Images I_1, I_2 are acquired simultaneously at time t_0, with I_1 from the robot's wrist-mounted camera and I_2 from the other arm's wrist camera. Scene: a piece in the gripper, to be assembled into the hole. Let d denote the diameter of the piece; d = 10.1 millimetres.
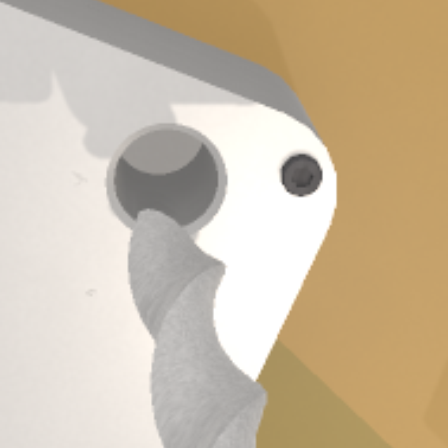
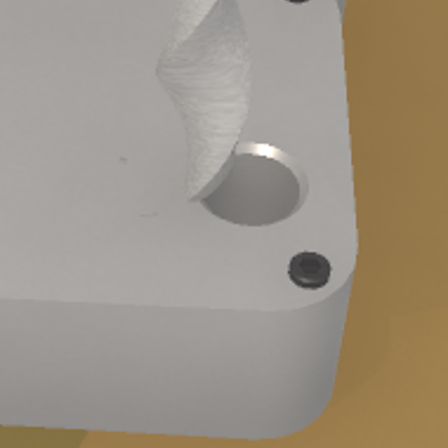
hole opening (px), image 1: (166, 182)
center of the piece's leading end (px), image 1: (169, 243)
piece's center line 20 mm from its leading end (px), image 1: (191, 329)
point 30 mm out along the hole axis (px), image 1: (180, 278)
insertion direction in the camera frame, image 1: [0.00, -0.40, 0.92]
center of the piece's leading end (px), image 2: (208, 170)
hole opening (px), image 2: (250, 183)
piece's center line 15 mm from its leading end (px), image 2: (204, 82)
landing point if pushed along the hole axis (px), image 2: (206, 195)
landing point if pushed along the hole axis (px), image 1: (167, 230)
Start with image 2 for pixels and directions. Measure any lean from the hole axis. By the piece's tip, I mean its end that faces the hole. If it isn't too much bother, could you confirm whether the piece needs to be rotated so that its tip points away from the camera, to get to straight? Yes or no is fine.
No
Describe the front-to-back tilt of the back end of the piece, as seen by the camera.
Leaning toward the camera
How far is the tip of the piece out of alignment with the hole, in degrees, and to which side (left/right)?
4 degrees, right
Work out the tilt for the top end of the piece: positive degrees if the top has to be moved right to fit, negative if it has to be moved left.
+4°
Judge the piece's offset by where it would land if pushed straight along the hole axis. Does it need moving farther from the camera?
Yes.
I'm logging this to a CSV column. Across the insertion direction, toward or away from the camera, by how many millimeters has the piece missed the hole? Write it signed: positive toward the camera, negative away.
2.5
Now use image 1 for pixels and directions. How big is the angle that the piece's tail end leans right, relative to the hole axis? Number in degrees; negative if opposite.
3
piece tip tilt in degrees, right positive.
-3
